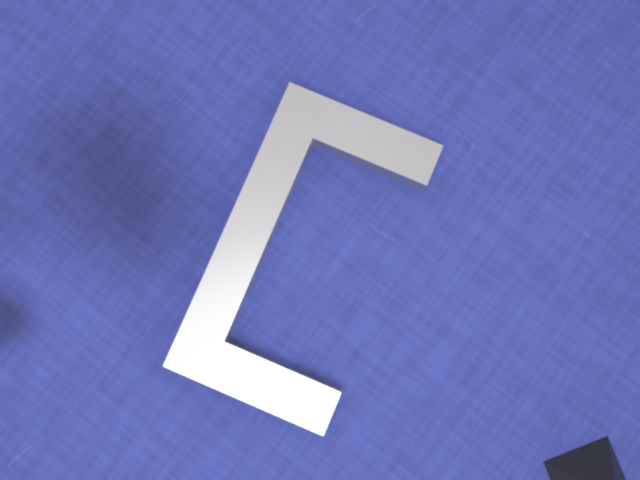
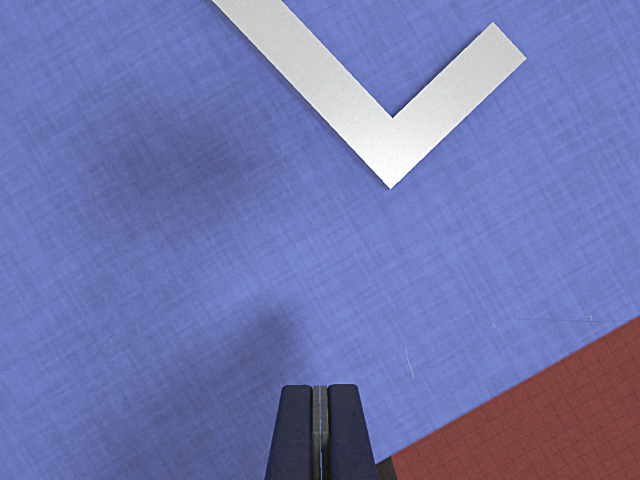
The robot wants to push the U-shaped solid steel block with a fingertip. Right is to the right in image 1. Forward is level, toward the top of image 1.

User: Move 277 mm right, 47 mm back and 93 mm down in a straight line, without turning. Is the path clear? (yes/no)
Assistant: no
